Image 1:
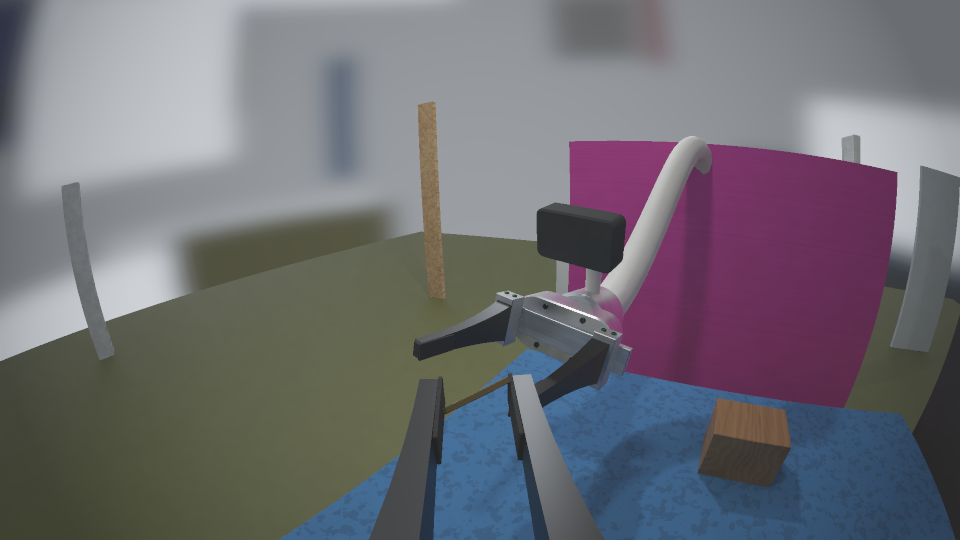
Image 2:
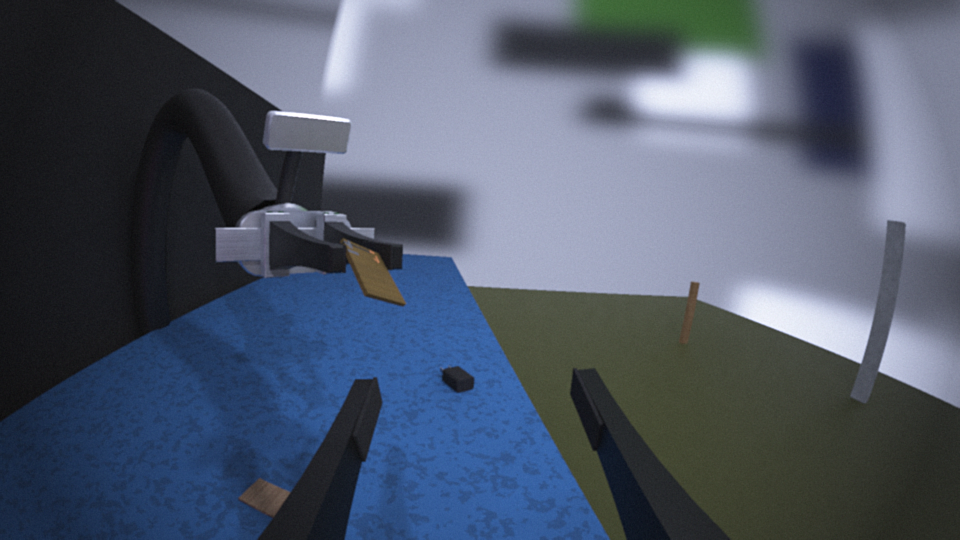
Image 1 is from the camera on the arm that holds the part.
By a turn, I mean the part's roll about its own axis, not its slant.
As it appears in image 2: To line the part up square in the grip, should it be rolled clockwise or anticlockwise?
Anticlockwise
